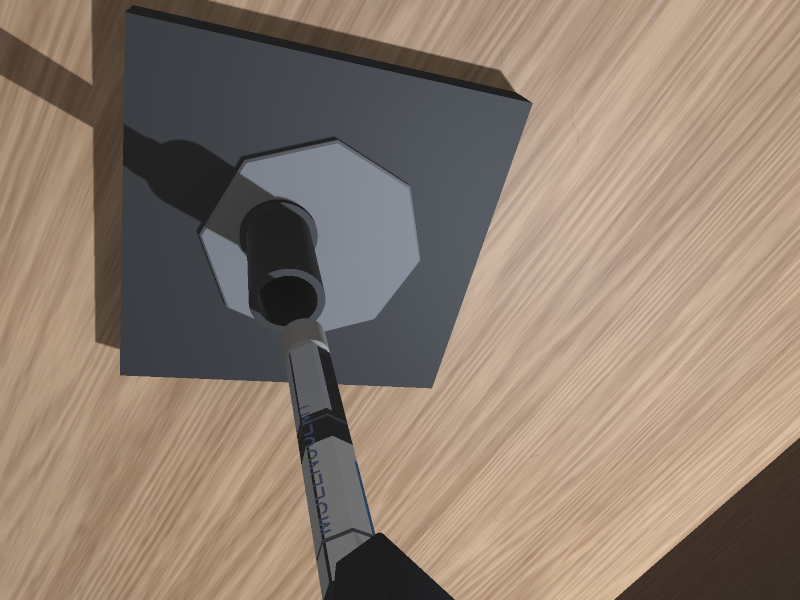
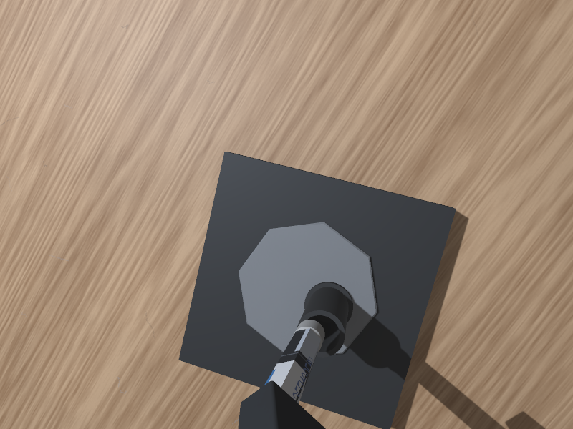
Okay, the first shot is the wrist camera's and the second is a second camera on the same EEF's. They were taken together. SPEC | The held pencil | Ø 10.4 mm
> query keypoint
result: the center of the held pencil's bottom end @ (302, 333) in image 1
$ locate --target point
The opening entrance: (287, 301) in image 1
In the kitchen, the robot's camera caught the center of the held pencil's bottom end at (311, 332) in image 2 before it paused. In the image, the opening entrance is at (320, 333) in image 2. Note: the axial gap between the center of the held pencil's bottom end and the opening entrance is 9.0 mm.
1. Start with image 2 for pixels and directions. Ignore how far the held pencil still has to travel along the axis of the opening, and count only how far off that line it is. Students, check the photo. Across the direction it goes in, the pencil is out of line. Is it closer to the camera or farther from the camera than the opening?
Closer

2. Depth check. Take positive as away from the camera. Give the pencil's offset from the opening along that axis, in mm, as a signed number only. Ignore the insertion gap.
-2.8

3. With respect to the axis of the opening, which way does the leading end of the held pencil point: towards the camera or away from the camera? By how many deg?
away, 1°

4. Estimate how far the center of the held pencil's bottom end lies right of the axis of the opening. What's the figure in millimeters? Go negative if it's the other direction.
-3.5

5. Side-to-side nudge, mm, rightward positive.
3.5 mm

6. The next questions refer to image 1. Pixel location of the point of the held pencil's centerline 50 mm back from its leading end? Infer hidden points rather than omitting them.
(338, 508)

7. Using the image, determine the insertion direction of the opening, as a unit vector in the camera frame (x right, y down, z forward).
[-0.23, -0.54, 0.81]

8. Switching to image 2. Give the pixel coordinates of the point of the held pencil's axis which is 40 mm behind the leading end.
(288, 380)

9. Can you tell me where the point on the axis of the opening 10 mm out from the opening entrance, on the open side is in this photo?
(317, 343)

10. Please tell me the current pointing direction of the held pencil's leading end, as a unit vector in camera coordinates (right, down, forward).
[0.21, -0.06, 0.98]

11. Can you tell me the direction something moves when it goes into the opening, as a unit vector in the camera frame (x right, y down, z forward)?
[0.19, -0.09, 0.98]

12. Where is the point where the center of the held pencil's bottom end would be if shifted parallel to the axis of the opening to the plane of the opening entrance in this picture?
(314, 324)

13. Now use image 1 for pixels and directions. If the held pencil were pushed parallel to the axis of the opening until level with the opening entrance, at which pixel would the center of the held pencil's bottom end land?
(299, 312)
